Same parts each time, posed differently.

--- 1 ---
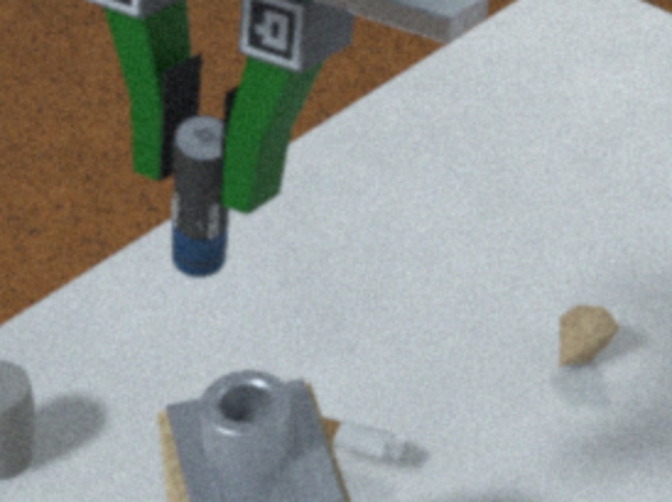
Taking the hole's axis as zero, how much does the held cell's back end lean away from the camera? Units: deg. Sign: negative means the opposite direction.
-16
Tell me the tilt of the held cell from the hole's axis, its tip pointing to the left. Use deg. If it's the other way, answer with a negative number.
4
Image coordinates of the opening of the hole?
(246, 400)
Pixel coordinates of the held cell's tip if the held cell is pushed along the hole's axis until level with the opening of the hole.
(210, 387)
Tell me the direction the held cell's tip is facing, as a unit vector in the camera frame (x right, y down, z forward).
[-0.13, 0.60, 0.79]

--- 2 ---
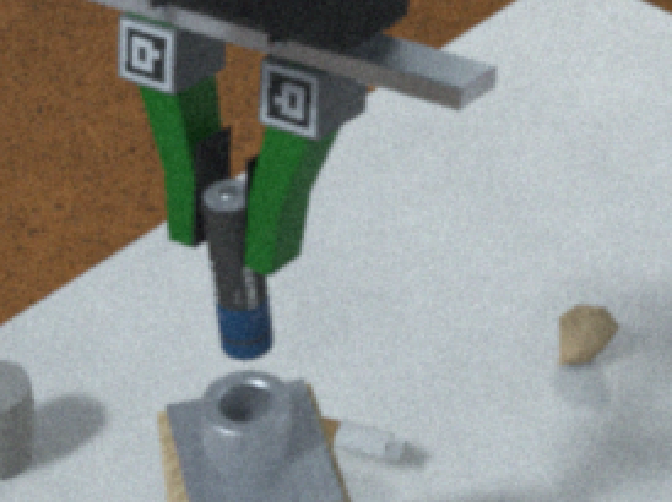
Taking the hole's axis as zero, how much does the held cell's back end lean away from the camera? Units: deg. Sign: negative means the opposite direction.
2
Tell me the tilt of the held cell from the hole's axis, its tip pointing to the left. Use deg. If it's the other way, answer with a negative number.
-2
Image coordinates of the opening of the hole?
(246, 400)
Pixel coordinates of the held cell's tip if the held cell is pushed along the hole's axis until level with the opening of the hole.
(251, 395)
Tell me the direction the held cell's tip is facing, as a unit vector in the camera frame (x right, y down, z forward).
[0.03, 0.81, 0.59]

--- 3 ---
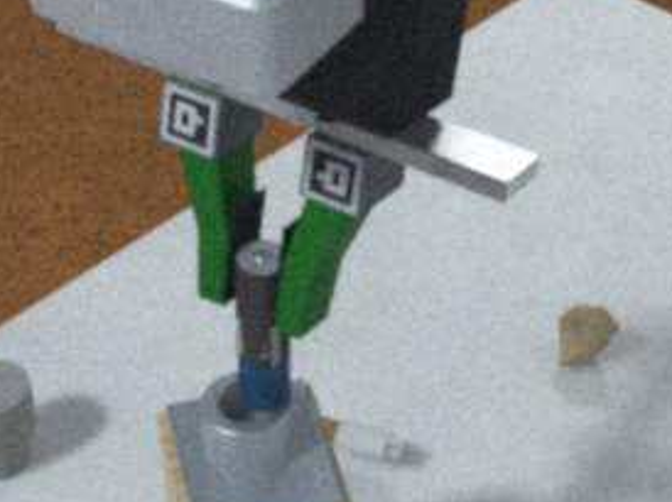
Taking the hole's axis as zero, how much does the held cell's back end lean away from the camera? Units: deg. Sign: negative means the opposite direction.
-1
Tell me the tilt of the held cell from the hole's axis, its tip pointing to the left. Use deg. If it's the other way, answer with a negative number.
2
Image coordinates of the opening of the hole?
(246, 400)
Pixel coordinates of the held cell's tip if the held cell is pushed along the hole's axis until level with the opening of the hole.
(265, 402)
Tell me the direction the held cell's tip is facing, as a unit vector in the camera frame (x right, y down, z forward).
[-0.05, 0.78, 0.63]

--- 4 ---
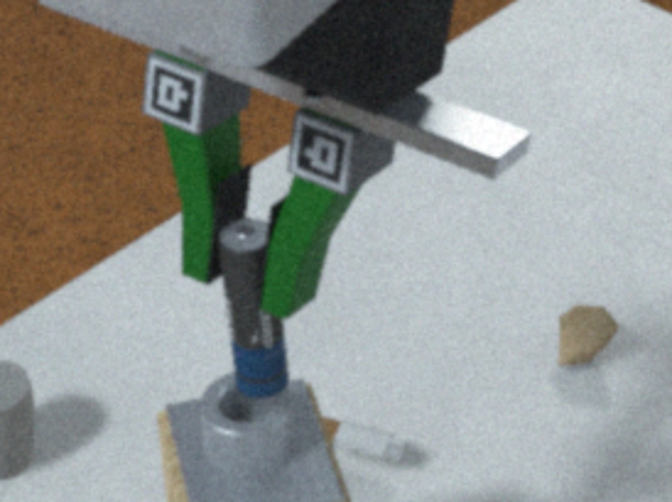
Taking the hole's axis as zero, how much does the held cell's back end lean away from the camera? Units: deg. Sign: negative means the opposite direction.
2
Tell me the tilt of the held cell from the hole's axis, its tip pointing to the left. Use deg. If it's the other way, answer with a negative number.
-2
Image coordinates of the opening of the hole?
(246, 400)
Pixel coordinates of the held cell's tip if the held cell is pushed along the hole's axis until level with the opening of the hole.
(264, 412)
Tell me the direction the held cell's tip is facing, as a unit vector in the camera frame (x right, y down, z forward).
[0.02, 0.81, 0.59]

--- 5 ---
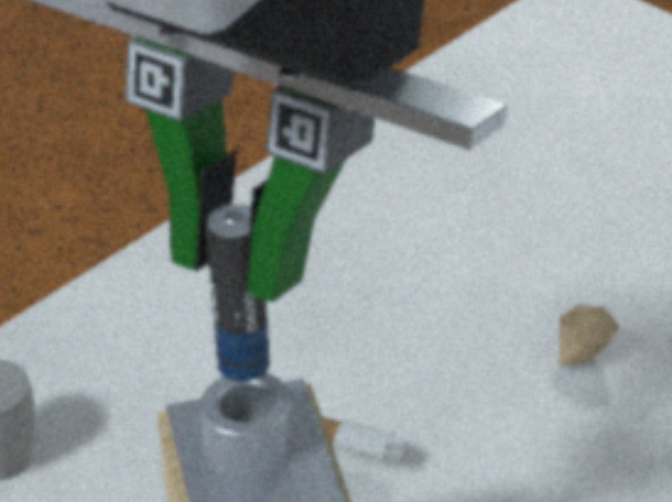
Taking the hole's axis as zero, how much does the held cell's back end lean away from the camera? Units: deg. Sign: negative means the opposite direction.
0
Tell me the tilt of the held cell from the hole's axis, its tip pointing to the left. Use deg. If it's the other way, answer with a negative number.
0
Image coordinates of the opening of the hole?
(246, 400)
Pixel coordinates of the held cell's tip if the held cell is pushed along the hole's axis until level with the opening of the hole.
(246, 400)
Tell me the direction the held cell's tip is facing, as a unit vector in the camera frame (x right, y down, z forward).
[-0.02, 0.79, 0.61]

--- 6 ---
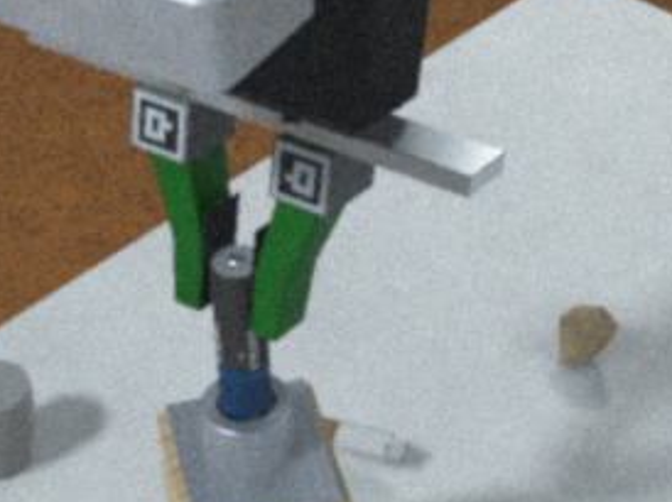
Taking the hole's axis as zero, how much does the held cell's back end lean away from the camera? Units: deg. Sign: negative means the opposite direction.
0
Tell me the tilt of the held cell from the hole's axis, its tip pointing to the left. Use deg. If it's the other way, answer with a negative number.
0
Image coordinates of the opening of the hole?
(246, 400)
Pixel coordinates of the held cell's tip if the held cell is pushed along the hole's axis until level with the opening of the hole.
(246, 400)
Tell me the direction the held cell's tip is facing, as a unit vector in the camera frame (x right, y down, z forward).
[-0.02, 0.79, 0.61]

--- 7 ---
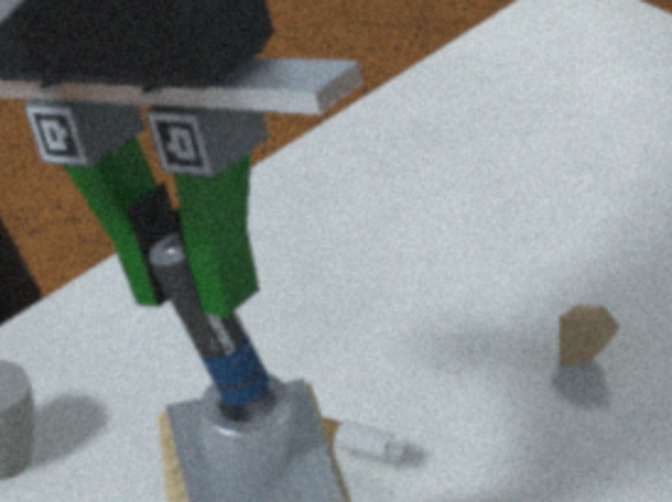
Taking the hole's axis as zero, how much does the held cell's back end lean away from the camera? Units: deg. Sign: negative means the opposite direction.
5
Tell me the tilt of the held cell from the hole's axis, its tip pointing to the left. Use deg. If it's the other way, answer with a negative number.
-18
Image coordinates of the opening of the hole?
(246, 400)
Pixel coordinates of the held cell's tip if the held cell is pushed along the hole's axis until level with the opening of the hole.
(246, 400)
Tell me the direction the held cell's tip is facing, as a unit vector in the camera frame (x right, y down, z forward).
[0.31, 0.78, 0.55]

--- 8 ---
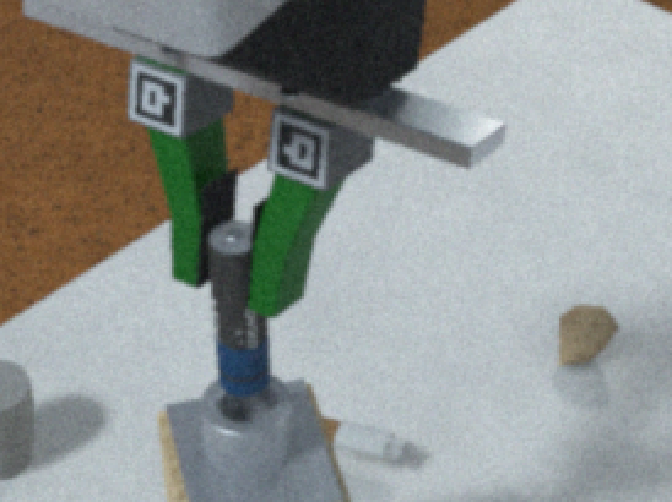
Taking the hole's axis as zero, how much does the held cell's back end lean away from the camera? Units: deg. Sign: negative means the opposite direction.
0
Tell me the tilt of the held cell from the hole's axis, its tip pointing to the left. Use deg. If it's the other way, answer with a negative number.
0
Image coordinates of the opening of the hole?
(246, 400)
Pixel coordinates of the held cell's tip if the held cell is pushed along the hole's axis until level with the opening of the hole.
(246, 400)
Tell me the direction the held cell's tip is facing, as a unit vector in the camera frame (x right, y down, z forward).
[-0.02, 0.79, 0.61]
